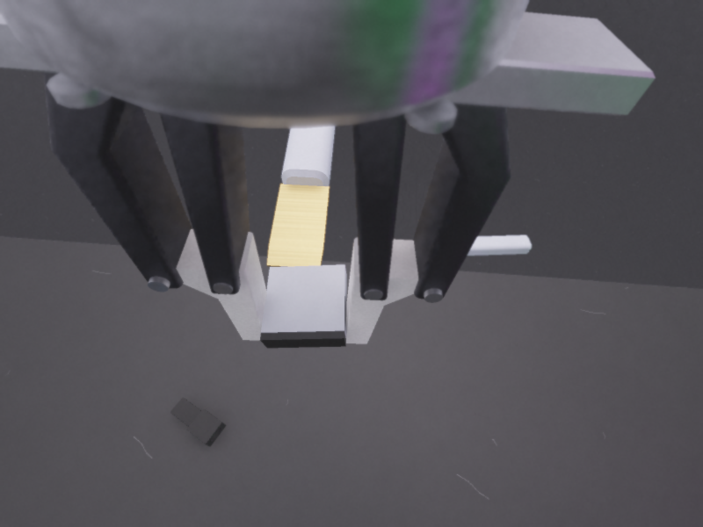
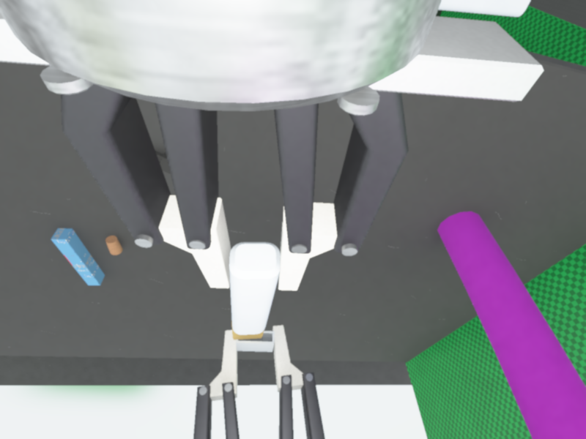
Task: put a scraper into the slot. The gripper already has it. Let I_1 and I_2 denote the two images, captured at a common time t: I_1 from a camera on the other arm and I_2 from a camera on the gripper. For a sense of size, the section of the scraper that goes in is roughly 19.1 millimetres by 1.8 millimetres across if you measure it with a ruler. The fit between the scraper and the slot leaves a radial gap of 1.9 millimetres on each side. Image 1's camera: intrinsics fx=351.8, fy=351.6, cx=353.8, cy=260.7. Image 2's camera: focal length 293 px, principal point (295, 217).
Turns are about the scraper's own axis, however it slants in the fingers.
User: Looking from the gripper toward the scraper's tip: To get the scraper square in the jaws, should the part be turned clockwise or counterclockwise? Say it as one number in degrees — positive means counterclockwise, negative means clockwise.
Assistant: -5

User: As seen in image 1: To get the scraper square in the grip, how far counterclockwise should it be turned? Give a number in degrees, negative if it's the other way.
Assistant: 5
